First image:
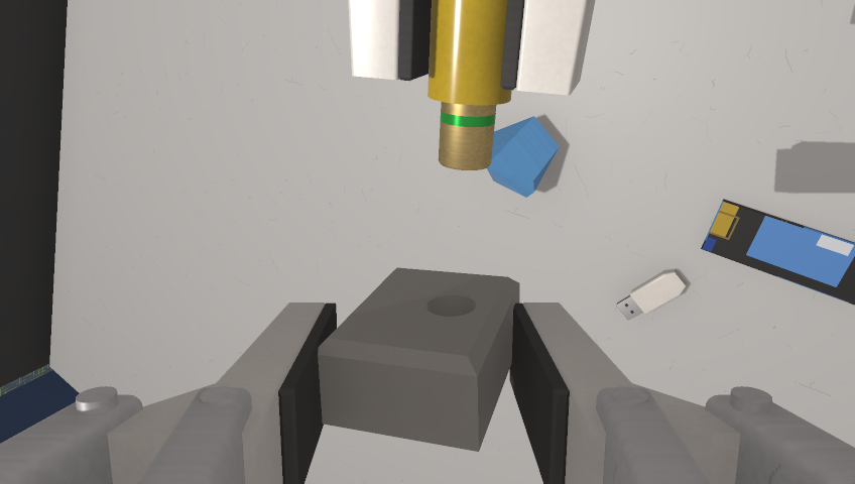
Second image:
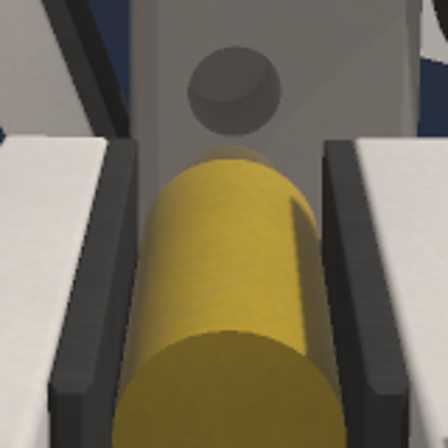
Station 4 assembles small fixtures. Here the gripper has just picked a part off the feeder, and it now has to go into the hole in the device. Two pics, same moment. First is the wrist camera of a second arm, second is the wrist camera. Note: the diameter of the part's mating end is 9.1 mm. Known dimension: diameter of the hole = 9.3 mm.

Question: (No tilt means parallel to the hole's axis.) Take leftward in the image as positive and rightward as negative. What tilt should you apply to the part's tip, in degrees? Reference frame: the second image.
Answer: 5°

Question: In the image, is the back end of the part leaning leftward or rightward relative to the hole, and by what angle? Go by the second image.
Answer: Leftward, 5°
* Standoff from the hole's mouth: 26.8 mm
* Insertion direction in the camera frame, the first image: [0.05, 0.95, 0.32]
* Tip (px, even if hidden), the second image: (230, 195)
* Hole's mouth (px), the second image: (234, 91)
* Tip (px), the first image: (464, 163)
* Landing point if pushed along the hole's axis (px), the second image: (203, 96)

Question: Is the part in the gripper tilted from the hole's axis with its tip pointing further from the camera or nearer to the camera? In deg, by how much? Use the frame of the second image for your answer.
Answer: Further, 4°
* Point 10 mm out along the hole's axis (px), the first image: (449, 255)
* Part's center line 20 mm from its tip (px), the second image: (229, 289)
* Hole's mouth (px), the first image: (451, 305)
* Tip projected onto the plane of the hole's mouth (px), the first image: (468, 306)
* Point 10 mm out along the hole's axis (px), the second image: (245, 124)

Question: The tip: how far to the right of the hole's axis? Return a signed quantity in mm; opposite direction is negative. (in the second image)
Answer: -3.1

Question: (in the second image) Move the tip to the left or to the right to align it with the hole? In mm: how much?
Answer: Right, 3.1 mm

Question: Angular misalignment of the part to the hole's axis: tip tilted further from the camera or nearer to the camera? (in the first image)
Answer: Further

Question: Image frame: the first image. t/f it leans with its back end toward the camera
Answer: true
